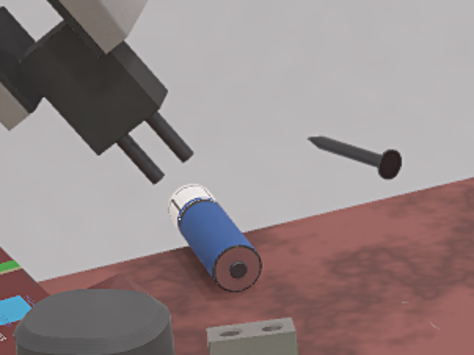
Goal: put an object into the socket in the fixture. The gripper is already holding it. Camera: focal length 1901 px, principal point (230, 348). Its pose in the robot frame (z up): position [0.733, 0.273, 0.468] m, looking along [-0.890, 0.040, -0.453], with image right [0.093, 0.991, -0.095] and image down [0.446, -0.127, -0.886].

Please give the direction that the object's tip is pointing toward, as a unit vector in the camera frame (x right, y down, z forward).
[0.65, 0.71, 0.29]
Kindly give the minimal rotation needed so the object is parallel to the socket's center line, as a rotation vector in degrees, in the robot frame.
[-34, 0, -5]
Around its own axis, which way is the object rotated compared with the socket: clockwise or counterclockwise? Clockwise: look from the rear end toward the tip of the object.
Clockwise
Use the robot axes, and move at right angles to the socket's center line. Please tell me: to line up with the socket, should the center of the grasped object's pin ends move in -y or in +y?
+y
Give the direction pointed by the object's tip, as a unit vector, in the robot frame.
[0.12, 0.56, -0.82]
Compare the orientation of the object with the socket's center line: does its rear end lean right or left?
Left
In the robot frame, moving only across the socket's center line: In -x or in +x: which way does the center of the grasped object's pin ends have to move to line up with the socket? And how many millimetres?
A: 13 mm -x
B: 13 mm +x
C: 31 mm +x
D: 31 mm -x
C
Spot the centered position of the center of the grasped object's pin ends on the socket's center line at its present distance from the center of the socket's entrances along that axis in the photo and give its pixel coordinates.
(236, 201)
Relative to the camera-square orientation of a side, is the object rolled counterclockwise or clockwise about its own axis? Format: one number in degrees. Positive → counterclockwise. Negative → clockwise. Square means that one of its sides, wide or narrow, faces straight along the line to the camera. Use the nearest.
-24
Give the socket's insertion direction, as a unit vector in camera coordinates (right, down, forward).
[0.11, 0.94, 0.33]
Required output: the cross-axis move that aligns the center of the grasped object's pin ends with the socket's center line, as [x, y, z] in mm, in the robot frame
[31.3, 10.2, 4.3]
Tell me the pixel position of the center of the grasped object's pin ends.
(173, 168)
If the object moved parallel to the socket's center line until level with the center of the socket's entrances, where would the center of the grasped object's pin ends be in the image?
(187, 288)
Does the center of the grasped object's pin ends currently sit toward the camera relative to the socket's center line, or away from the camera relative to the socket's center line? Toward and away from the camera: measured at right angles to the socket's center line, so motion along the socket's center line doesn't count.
Away
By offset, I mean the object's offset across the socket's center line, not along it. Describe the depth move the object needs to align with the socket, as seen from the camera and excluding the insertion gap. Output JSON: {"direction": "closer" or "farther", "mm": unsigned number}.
{"direction": "closer", "mm": 31}
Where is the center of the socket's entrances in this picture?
(250, 329)
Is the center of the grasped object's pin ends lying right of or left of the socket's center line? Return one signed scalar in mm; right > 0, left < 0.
-11
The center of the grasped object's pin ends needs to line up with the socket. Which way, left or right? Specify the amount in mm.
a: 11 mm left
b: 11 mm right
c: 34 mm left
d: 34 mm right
b
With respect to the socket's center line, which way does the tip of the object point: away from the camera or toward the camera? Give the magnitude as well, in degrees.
Away, 1 degree
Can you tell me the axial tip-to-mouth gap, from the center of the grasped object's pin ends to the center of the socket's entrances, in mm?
25 mm
